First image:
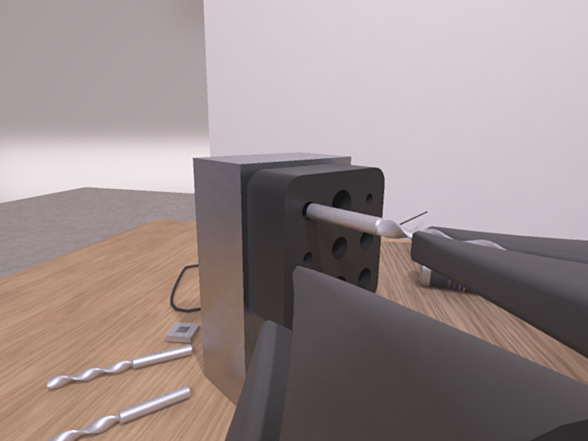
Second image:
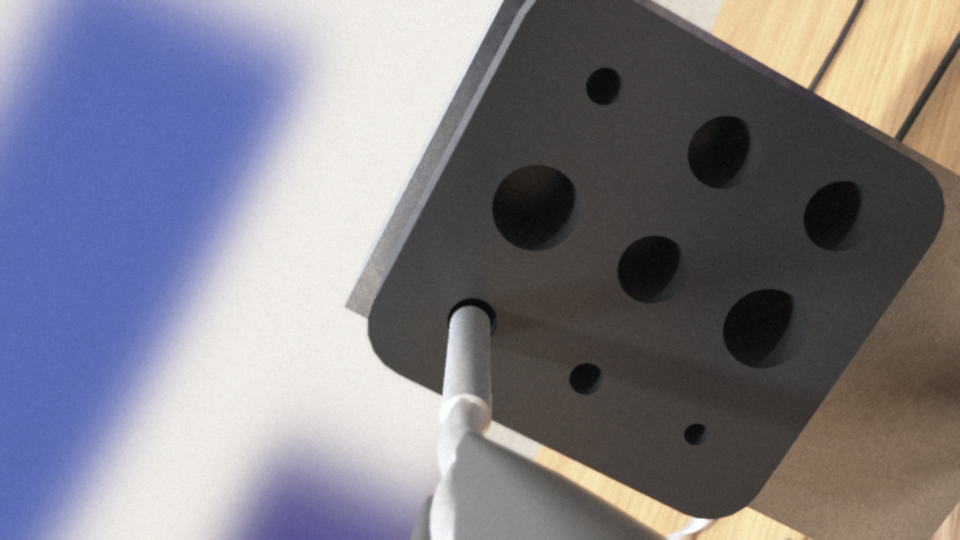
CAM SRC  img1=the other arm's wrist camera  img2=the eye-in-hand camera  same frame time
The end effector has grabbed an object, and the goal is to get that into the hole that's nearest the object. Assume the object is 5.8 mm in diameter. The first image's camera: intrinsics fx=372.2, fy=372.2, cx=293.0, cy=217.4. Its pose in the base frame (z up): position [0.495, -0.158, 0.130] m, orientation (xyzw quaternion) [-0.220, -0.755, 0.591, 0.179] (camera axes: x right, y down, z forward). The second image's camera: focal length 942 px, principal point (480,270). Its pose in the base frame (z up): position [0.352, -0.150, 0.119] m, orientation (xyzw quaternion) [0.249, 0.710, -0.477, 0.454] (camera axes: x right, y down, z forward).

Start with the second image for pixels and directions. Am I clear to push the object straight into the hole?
Yes. It's lined up and straight, so guide it straight in.
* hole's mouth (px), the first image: (308,210)
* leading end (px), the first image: (310,210)
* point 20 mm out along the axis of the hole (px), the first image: (349,220)
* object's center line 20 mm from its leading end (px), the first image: (352,220)
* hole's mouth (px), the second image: (472,321)
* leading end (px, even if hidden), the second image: (470,323)
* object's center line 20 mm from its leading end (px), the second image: (467,378)
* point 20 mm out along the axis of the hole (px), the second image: (470,375)
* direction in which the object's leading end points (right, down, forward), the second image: [0.00, -0.28, 0.96]
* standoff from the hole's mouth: 0.0011 m
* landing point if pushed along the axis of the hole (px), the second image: (470,321)
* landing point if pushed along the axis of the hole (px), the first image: (308,210)

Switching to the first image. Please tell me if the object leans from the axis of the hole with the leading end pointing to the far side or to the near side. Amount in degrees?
0°
